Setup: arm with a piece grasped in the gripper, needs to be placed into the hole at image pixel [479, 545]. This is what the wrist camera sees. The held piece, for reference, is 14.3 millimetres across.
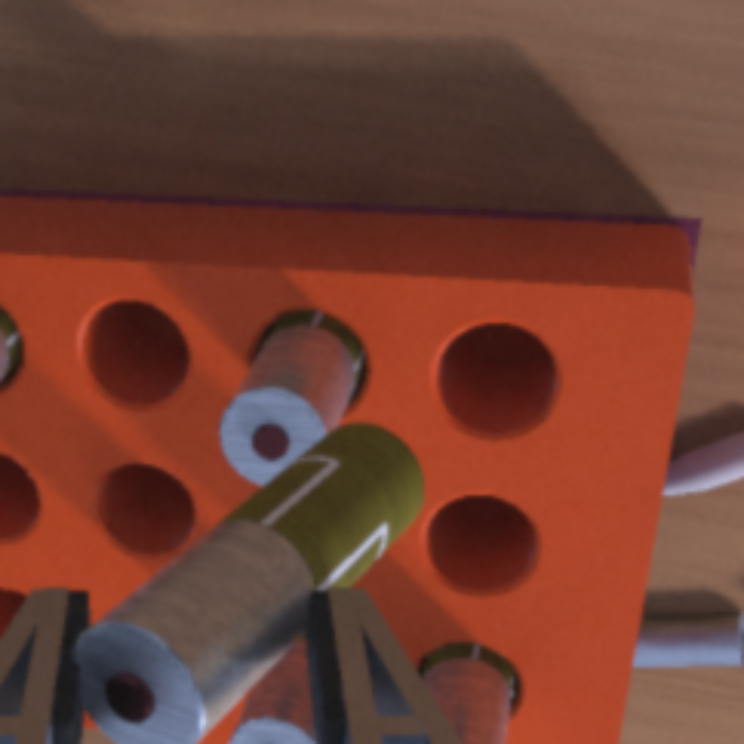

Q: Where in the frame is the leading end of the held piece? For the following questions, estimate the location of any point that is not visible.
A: [369, 479]
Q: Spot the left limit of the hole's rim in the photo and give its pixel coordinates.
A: [425, 532]
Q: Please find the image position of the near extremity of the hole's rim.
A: [493, 498]
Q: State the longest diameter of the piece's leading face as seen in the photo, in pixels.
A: 123
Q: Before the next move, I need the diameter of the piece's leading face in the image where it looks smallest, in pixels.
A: 102
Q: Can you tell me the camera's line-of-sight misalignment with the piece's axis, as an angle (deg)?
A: 34
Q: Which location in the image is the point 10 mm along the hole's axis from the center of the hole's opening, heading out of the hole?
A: [473, 579]
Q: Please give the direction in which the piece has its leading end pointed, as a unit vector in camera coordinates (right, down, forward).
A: [0.51, -0.47, 0.72]
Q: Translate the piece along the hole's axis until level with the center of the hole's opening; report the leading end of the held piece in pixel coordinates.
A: [415, 349]
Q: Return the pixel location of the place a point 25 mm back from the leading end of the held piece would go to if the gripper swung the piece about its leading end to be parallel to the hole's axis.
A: [329, 590]
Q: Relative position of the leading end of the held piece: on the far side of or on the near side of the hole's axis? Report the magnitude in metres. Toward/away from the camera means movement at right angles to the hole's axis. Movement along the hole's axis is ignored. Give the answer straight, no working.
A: 0.028 m to the near side
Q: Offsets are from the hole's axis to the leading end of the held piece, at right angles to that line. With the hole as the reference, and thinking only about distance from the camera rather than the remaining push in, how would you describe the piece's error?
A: Closer to the camera than the target
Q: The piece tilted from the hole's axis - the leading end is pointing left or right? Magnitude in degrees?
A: 16° right
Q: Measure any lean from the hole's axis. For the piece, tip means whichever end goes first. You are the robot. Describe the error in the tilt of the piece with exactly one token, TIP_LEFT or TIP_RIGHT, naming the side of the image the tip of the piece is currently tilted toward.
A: TIP_RIGHT
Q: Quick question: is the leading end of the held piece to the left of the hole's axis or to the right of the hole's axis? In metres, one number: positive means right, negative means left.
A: -0.016
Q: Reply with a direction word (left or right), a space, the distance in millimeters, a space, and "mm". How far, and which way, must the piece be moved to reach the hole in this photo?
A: right 16 mm
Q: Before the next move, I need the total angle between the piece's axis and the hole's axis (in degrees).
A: 16
